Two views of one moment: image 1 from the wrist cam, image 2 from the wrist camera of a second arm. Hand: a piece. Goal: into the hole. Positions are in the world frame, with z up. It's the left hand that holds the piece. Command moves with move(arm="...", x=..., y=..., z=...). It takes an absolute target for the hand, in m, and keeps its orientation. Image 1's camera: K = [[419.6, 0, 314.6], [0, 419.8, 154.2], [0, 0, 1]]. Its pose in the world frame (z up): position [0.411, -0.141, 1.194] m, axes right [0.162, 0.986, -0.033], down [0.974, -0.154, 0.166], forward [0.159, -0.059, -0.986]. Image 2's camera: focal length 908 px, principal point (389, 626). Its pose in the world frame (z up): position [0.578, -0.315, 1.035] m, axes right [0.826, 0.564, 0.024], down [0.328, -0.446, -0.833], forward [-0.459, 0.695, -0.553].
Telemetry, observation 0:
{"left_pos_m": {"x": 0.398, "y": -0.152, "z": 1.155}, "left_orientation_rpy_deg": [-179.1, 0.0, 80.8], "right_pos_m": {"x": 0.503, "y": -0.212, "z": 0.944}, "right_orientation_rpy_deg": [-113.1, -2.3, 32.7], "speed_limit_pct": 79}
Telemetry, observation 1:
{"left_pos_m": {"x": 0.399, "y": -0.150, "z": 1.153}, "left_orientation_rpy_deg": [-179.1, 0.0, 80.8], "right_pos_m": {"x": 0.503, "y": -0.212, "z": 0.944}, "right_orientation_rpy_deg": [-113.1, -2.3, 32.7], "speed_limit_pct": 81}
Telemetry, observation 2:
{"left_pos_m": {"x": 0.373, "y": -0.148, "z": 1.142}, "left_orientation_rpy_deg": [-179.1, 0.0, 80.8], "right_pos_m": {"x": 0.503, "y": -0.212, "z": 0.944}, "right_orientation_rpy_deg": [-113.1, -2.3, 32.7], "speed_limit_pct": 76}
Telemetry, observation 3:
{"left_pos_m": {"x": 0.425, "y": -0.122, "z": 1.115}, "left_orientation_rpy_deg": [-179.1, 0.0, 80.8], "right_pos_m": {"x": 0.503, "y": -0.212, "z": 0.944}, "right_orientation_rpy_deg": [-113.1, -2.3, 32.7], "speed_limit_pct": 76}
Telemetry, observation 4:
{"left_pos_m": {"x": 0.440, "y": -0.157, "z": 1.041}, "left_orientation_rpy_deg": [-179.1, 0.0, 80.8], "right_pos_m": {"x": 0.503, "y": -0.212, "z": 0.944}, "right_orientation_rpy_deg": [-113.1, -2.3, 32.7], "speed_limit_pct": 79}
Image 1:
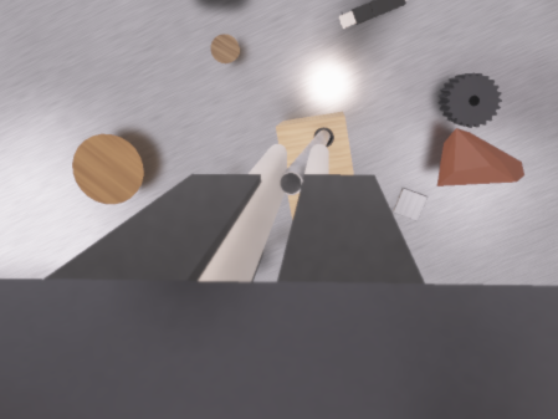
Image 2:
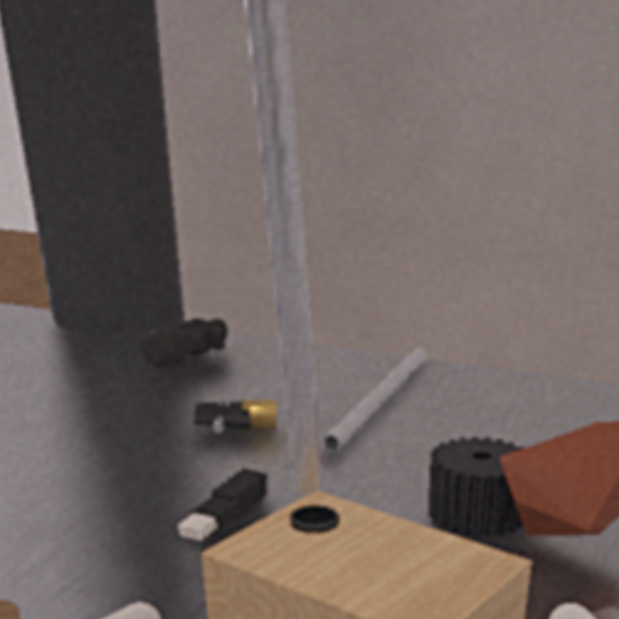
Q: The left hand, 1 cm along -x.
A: move(arm="left", x=0.430, y=-0.157, z=1.041)
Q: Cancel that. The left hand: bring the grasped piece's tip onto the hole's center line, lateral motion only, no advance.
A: move(arm="left", x=0.442, y=-0.157, z=1.041)
